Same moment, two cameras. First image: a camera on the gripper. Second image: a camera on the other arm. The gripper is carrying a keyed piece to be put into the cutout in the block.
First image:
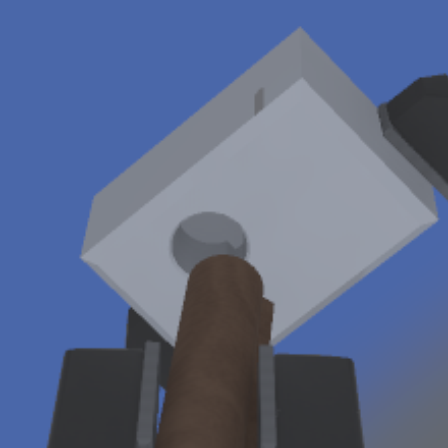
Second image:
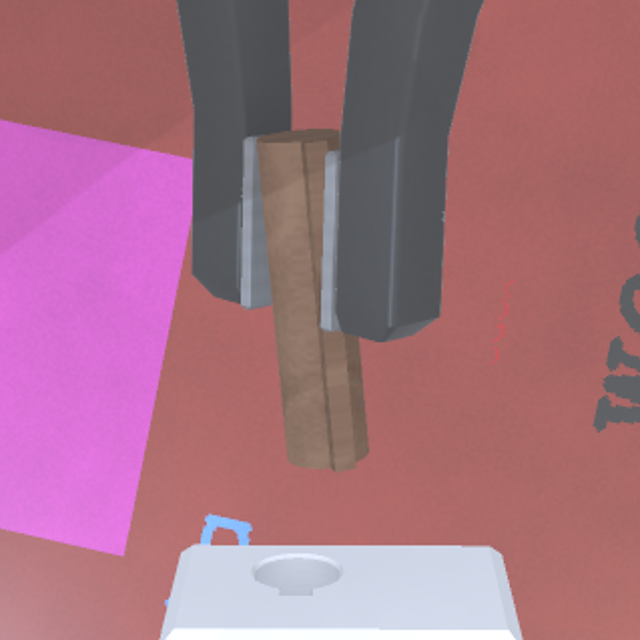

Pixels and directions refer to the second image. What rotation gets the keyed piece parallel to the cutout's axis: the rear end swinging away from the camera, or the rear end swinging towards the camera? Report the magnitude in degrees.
0 degrees
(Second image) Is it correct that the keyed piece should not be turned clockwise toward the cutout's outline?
No
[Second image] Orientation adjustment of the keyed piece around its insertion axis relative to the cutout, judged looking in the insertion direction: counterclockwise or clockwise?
clockwise
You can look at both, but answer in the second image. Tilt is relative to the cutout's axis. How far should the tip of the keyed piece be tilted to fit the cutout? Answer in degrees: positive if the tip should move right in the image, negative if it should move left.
-5°
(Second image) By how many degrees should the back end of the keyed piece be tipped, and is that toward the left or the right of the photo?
5°, toward the right.
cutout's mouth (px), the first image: [209, 248]
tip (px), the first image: [225, 287]
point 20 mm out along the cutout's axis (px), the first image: [201, 349]
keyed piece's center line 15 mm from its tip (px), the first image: [210, 377]
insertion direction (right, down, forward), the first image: [0.04, -0.33, 0.94]
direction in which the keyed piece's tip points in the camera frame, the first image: [0.10, -0.39, 0.92]
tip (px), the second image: [328, 454]
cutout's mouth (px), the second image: [297, 571]
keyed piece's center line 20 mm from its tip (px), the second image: [309, 249]
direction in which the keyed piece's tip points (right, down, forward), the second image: [0.09, 0.98, 0.20]
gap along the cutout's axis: 11.8 mm
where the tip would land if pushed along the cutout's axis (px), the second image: [328, 570]
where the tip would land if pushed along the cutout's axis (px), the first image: [228, 231]
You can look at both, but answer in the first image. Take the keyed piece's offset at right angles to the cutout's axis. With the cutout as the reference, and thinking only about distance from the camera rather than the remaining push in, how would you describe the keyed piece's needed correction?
Further from the camera
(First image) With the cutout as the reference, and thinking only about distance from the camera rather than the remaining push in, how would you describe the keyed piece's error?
Closer to the camera than the target
